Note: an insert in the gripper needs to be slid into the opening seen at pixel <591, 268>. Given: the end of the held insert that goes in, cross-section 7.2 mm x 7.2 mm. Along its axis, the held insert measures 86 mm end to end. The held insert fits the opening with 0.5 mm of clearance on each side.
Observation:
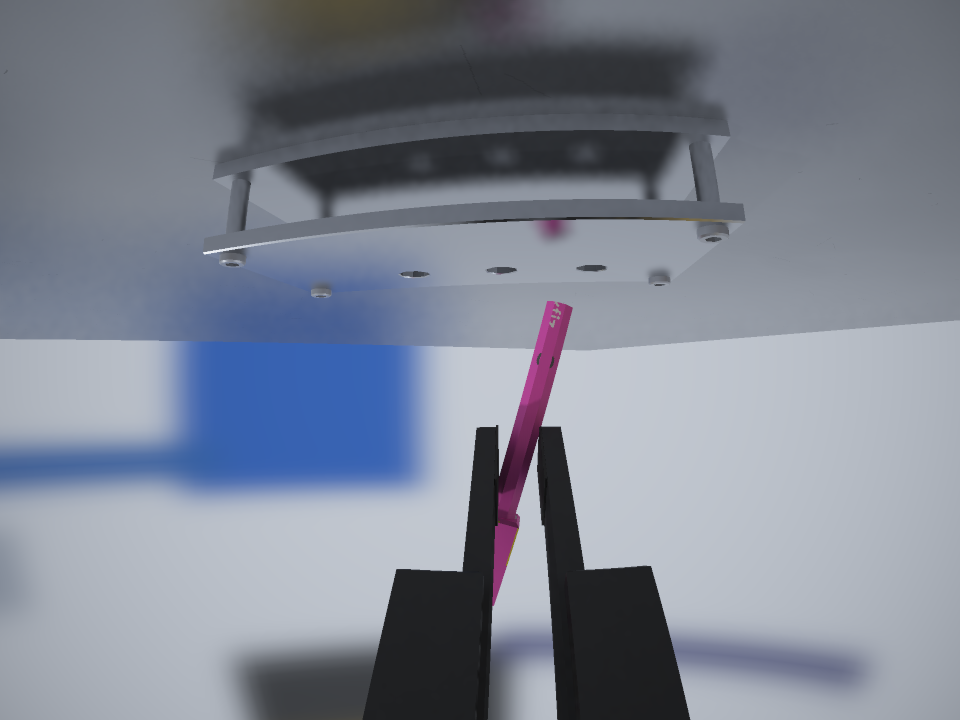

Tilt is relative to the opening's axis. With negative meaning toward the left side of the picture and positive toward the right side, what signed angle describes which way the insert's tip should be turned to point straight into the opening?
-16°
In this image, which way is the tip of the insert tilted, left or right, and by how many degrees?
Right, 16 degrees
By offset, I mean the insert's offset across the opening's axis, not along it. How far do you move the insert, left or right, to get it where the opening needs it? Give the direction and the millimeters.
9 mm right
